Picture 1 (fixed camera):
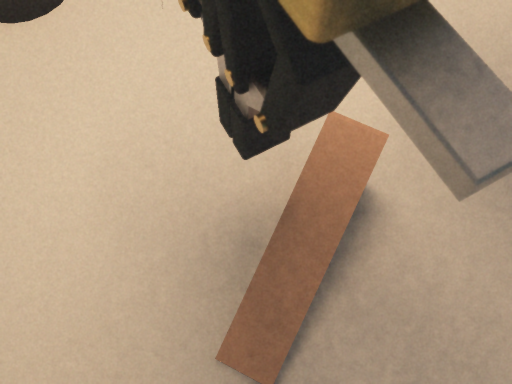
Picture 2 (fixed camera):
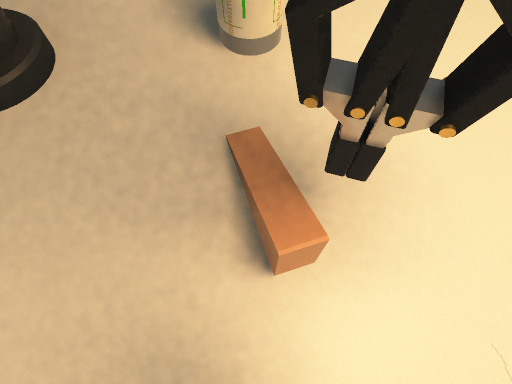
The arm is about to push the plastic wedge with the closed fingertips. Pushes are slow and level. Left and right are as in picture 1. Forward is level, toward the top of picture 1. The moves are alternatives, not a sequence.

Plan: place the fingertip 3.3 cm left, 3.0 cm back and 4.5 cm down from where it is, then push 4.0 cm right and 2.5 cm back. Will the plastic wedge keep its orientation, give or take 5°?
No.

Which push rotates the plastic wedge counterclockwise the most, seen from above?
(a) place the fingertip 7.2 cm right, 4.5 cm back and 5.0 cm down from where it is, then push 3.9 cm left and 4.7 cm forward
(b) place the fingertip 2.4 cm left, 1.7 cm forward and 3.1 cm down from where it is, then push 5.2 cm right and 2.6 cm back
(a)
